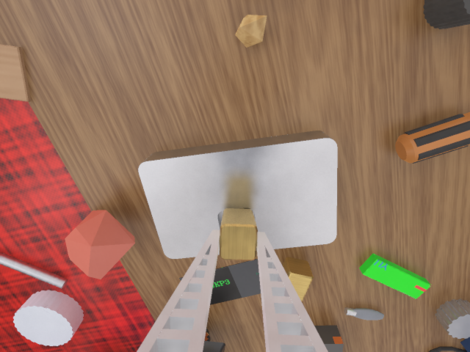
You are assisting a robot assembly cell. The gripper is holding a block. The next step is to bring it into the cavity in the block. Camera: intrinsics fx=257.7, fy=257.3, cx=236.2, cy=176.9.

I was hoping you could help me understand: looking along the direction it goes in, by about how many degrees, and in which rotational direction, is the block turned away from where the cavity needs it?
10° clockwise
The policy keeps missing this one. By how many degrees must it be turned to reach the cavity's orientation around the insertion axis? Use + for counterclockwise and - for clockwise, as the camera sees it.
10°
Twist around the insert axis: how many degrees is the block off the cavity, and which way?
10°, clockwise
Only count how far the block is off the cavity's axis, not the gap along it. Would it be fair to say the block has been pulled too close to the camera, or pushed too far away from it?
pulled
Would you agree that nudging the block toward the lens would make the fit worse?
Yes
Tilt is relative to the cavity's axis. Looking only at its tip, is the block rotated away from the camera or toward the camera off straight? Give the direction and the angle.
Away from the camera, 17°
